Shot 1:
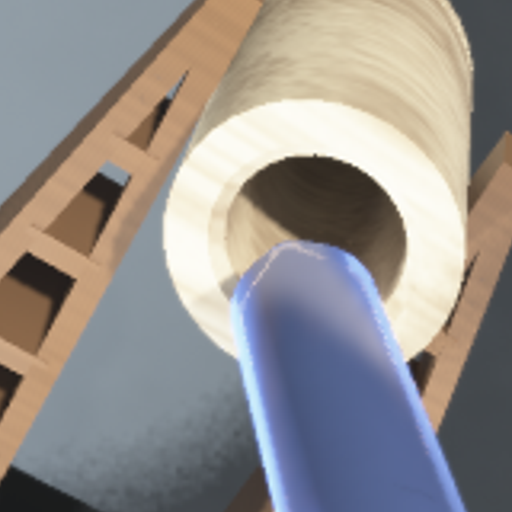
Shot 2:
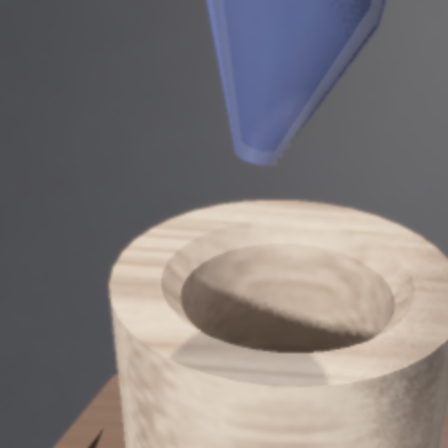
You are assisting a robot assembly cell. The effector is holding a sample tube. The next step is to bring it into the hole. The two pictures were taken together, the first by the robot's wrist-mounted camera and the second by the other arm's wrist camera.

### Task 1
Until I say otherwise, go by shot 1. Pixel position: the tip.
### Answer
(288, 257)

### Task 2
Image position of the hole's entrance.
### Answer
(315, 250)

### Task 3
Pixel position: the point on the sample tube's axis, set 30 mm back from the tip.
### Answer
(353, 465)

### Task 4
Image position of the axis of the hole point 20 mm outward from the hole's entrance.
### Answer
(289, 369)

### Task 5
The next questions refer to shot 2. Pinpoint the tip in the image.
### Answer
(255, 157)

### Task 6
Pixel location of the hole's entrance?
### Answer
(288, 280)

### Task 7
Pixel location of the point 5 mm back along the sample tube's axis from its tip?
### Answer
(274, 76)

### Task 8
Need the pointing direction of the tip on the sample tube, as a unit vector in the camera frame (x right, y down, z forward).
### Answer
[-0.25, 0.81, 0.54]

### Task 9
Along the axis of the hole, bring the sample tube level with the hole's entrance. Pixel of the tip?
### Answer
(254, 265)

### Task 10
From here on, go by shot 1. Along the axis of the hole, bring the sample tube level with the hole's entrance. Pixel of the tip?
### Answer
(298, 216)

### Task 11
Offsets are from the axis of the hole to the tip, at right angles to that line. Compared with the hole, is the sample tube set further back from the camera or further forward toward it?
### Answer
Further forward

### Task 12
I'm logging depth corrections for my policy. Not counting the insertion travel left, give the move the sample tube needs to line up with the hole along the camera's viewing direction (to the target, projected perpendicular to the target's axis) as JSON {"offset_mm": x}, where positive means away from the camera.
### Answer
{"offset_mm": 2.3}

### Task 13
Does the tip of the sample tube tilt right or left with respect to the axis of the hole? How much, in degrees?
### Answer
left, 13 degrees

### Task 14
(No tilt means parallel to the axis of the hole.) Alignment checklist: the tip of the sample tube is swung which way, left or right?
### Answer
left

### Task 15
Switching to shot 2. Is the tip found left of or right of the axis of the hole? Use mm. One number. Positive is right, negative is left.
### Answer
-2.3

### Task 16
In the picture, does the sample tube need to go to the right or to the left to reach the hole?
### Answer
It needs to go to the right.
